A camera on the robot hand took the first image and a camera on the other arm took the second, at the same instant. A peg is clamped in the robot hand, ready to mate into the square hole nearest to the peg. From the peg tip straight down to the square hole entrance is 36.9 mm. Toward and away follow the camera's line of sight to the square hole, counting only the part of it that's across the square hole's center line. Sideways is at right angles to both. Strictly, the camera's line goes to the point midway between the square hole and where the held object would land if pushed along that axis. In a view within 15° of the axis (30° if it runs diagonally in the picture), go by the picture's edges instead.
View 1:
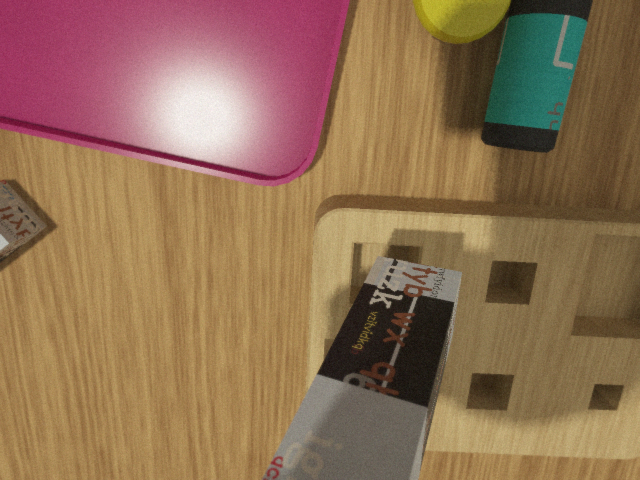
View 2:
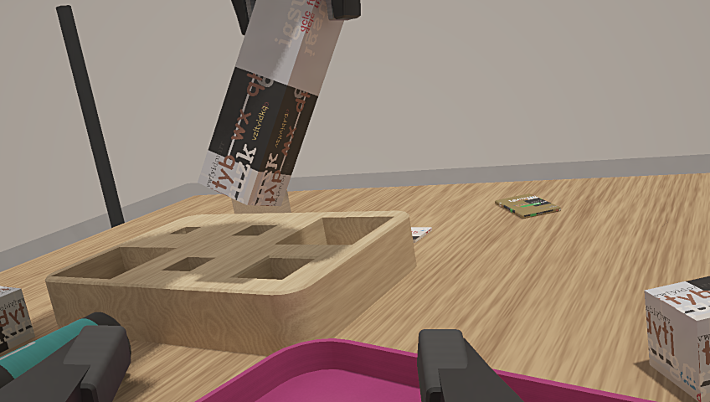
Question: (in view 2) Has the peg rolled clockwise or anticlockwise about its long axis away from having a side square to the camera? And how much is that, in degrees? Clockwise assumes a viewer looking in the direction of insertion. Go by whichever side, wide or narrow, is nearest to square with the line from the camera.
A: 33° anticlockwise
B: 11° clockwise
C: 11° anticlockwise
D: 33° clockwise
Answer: D

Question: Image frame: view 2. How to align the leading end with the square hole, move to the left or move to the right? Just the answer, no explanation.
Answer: Right

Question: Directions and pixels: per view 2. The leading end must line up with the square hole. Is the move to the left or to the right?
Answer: Right

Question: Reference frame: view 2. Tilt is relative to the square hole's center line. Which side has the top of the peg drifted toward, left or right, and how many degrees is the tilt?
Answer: Right, 29°

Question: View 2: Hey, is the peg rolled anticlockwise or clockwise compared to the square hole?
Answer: Anticlockwise

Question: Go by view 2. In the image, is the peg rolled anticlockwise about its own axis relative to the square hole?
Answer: Yes

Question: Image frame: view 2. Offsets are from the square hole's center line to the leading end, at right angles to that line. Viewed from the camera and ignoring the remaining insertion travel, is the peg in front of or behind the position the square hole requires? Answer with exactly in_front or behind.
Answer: in_front

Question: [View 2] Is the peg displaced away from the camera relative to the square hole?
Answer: No
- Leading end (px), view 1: [416, 295]
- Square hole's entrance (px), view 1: [384, 276]
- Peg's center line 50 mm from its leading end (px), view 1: [372, 416]
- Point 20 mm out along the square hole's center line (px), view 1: [391, 295]
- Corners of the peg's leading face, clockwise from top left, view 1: [377, 255], [462, 272], [452, 334], [376, 315]
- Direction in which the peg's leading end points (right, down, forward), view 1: [0.39, -0.53, 0.75]
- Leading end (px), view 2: [240, 194]
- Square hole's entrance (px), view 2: [275, 266]
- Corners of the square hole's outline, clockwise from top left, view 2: [232, 276], [269, 255], [316, 256], [281, 278]
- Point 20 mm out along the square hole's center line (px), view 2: [266, 225]
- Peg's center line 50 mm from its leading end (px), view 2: [275, 87]
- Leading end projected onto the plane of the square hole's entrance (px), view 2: [256, 272]
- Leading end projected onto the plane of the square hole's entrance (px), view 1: [397, 259]
